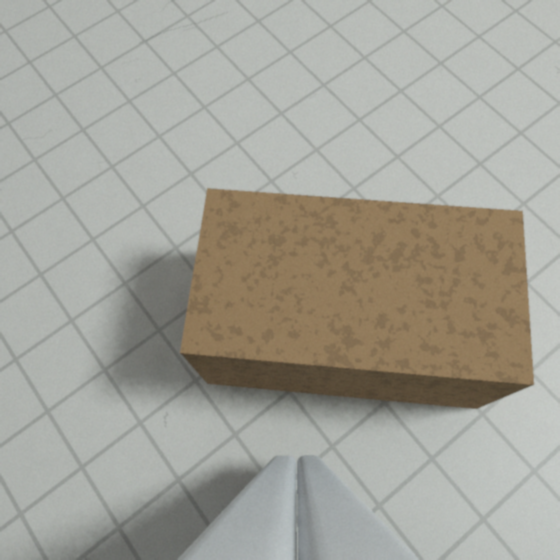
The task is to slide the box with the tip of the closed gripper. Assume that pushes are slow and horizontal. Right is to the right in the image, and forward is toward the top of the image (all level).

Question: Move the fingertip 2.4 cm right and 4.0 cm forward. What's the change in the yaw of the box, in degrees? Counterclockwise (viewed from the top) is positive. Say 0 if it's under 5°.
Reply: 23
